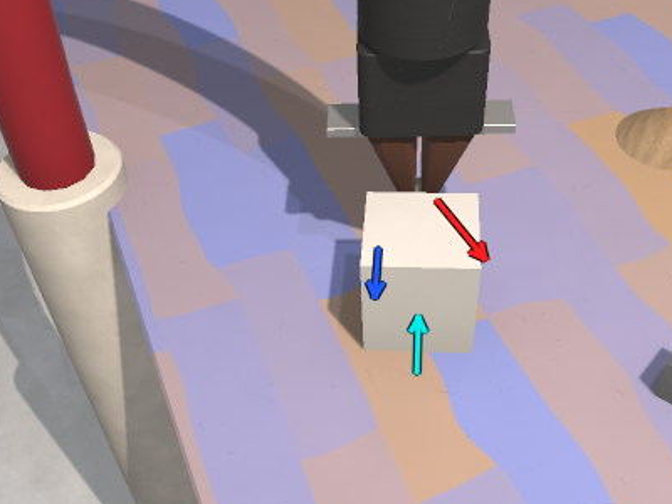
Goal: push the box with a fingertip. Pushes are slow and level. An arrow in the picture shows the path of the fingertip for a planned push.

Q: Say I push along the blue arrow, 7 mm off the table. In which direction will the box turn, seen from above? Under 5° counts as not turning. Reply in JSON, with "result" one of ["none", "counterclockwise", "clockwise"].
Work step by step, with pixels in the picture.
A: The push goes from (378, 249) to (374, 296).
In the picture, it goes mostly down.
The center of mass is at (419, 273). Projected to the push's height, it's at (418, 305).
The push's line passes left of the center of mass.
Pushing down, left of the center of mass, turns it counterclockwise.
Answer: {"result": "counterclockwise"}
